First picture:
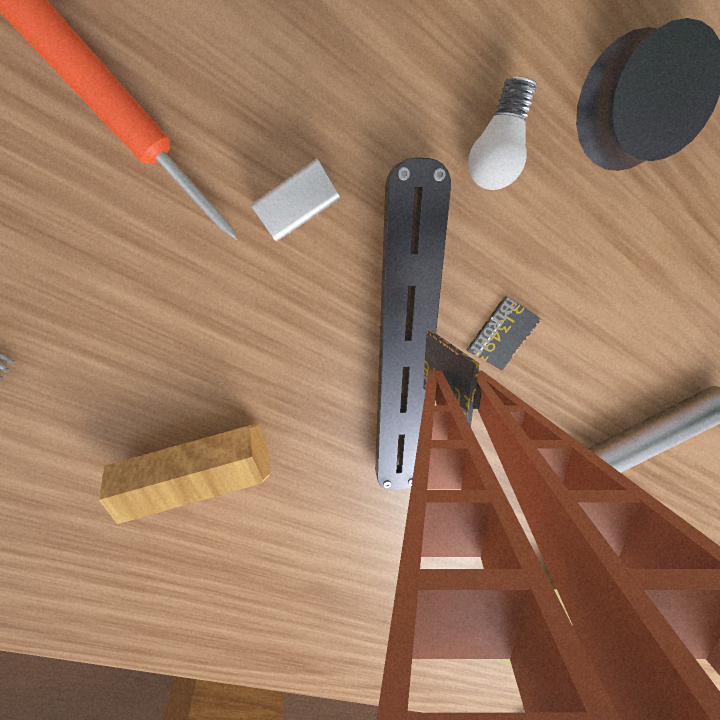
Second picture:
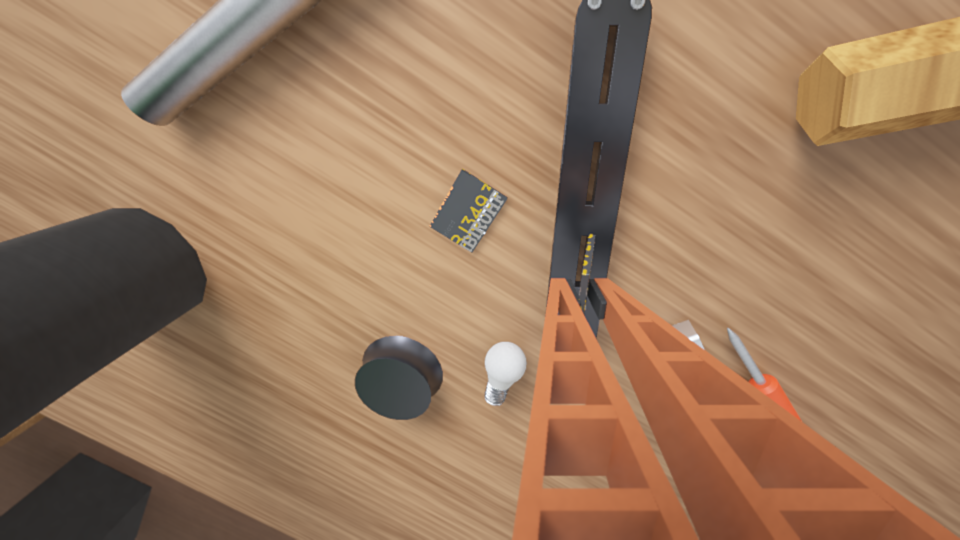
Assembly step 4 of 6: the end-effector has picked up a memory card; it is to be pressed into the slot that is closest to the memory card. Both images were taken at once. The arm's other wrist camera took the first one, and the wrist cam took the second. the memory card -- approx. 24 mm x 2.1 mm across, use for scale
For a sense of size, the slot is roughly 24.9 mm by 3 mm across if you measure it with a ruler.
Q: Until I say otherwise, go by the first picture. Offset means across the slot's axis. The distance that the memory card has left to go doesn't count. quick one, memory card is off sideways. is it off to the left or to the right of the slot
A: to the right
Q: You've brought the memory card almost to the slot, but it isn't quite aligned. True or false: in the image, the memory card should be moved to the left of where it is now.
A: True
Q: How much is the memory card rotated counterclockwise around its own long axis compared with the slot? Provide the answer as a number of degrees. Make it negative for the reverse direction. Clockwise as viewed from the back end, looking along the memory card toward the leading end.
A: 1
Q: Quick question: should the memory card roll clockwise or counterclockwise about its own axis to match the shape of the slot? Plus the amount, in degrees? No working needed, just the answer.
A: 1° clockwise
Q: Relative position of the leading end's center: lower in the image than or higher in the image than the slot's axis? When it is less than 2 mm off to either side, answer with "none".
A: Lower
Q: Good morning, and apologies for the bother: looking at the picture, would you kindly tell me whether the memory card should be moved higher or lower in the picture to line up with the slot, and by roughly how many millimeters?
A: Higher, by 10.6 mm
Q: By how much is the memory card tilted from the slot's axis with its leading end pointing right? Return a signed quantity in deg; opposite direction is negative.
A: -9
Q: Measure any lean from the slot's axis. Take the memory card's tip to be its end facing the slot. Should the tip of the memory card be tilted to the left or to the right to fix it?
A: The tip should be tilted to the right.
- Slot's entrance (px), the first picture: [410, 314]
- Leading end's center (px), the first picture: [426, 359]
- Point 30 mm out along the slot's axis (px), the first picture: [431, 338]
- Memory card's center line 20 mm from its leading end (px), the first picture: [452, 382]
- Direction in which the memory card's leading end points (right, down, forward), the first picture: [-0.30, -0.39, 0.87]
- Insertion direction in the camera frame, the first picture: [-0.14, -0.41, 0.90]
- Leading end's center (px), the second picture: [588, 265]
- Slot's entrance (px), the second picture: [581, 262]
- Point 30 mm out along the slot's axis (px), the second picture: [588, 296]
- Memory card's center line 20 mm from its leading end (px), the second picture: [584, 290]
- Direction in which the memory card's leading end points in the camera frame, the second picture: [0.30, -0.43, 0.85]
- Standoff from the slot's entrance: 25.1 mm
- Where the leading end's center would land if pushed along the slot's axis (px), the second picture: [582, 239]
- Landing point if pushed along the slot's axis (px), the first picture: [410, 336]
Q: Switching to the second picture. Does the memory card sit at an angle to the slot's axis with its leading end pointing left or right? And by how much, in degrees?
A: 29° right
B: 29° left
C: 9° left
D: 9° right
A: D
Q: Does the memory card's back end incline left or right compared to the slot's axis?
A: Left
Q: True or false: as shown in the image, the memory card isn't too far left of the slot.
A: True
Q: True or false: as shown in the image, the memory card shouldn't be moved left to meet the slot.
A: False
